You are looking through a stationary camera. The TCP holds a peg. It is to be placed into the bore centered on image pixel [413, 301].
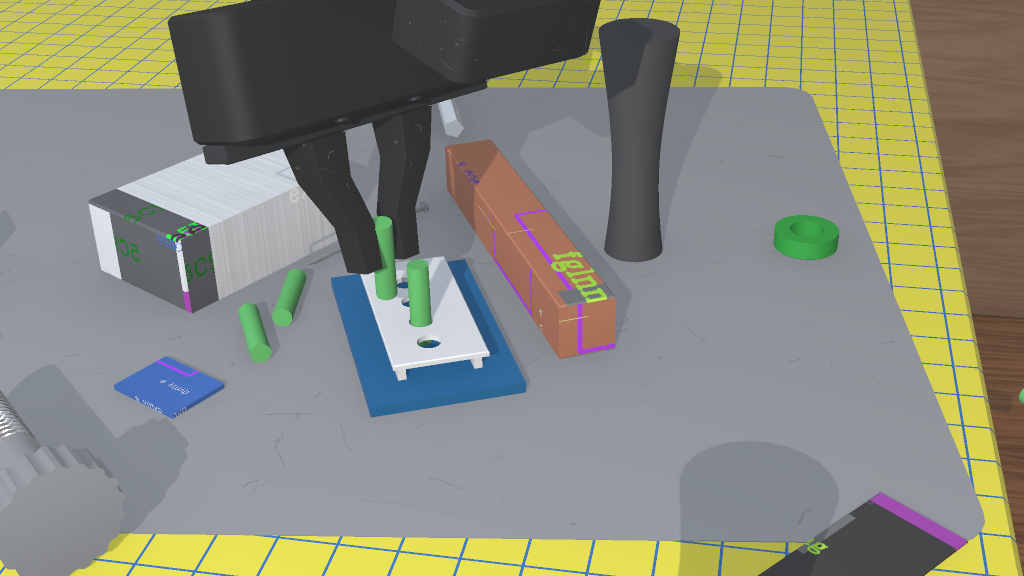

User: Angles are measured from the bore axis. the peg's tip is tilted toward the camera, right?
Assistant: no

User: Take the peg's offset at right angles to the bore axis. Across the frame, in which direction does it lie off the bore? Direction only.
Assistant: left

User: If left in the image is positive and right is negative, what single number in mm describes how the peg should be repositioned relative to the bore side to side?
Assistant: -9.5 mm

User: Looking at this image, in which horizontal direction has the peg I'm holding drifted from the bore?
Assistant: To the left.

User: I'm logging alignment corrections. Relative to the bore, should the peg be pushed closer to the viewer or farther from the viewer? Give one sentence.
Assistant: It should be pushed farther from the viewer.
